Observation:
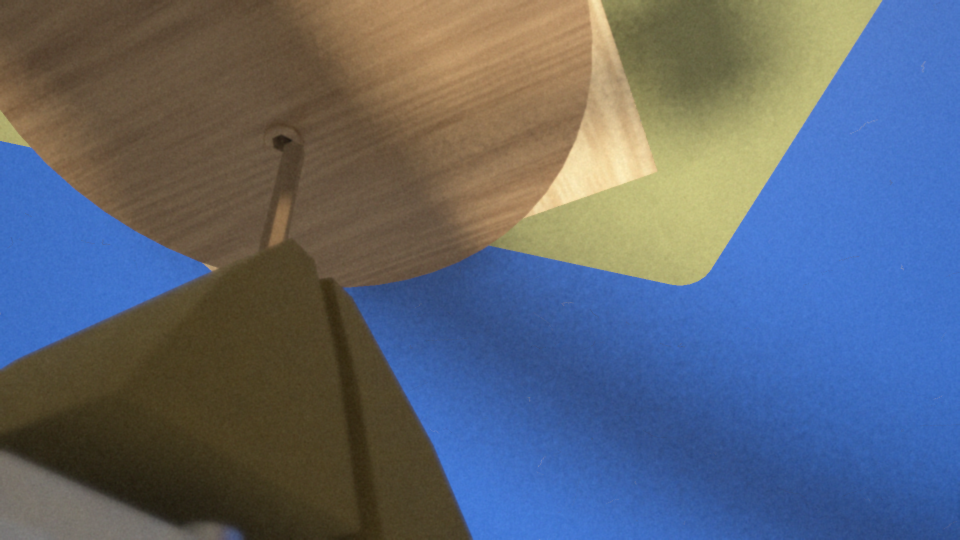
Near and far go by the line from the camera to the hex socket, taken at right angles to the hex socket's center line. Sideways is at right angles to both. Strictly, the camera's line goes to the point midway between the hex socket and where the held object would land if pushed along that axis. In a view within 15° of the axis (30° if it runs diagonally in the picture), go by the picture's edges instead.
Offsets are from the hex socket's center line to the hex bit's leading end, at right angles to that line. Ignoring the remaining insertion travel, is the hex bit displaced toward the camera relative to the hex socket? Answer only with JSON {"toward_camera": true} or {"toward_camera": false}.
{"toward_camera": true}
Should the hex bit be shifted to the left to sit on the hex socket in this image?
Yes
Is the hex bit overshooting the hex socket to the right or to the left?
right
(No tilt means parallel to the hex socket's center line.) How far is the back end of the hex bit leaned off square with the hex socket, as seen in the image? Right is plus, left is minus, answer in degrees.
3°
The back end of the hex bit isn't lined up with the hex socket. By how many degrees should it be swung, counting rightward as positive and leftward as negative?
-3°
